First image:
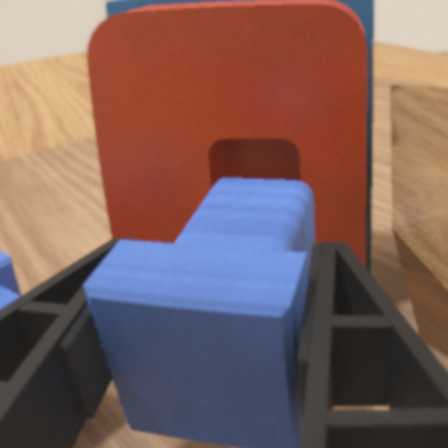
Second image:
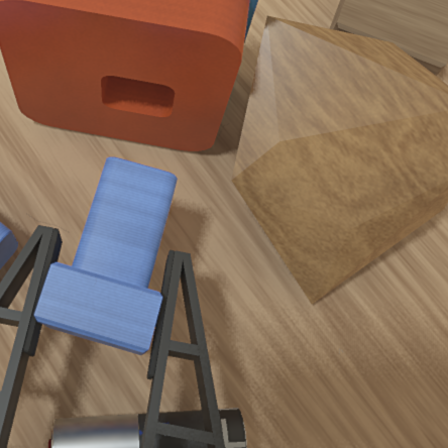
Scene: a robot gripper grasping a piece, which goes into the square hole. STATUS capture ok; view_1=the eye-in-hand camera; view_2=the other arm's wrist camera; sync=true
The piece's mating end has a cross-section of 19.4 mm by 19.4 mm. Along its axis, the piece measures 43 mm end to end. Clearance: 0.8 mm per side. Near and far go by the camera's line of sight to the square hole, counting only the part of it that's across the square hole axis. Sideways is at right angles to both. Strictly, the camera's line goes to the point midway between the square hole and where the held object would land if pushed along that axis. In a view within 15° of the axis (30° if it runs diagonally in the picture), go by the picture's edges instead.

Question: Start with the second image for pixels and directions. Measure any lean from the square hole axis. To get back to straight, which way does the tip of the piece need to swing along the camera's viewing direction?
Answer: Away from the camera
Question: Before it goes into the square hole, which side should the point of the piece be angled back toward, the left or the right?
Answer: It should be angled back toward the left.
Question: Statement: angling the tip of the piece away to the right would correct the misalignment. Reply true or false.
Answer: false
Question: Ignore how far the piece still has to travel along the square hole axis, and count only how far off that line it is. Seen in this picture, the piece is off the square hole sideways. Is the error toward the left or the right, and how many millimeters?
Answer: Toward the right, 5.6 mm
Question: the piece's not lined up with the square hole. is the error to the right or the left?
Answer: to the right
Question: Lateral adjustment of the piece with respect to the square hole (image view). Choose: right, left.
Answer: Left
